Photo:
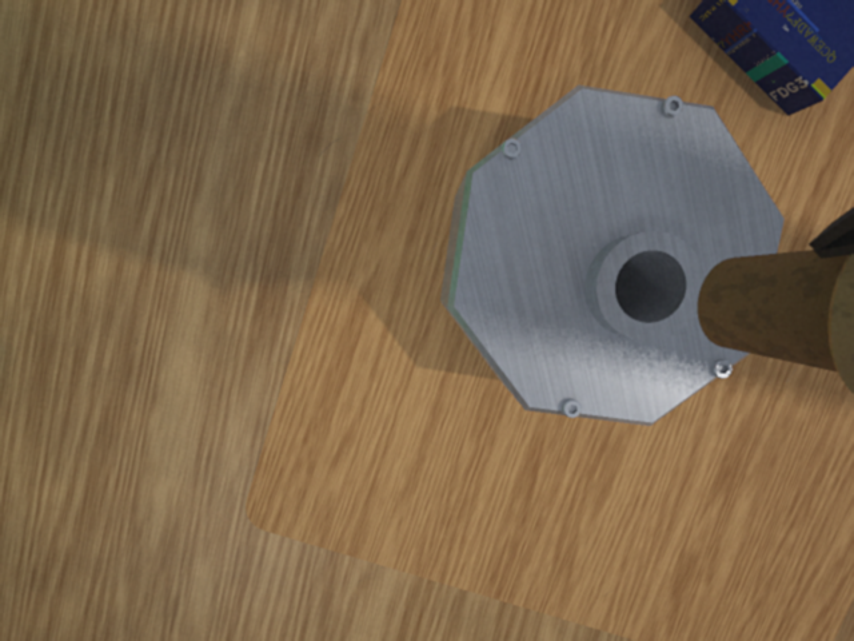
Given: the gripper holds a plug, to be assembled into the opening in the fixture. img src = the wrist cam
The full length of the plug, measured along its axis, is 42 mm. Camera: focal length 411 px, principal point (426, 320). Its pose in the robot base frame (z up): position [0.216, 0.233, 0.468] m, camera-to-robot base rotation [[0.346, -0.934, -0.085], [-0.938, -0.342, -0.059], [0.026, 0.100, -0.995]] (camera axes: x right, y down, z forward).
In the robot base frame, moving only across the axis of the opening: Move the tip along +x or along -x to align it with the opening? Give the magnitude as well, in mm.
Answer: +x, 3.8 mm
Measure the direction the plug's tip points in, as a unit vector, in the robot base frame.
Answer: [-0.08, 0.23, -0.97]
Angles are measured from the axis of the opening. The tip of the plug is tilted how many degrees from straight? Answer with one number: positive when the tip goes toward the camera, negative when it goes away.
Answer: +14°
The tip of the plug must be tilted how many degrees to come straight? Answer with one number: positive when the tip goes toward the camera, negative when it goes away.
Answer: -14°
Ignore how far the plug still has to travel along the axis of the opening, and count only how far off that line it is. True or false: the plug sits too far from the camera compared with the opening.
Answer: False
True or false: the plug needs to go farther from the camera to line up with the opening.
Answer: True
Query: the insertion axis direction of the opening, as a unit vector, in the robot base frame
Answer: [0.00, 0.00, -1.00]
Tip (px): (732, 303)
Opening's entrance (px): (650, 286)
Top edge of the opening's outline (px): (654, 250)
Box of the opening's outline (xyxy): [615, 250, 686, 322]
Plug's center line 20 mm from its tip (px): (841, 309)
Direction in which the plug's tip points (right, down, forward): [-0.27, -0.10, 0.96]
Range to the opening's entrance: 15.0 cm
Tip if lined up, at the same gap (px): (747, 289)
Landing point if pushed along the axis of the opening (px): (640, 296)
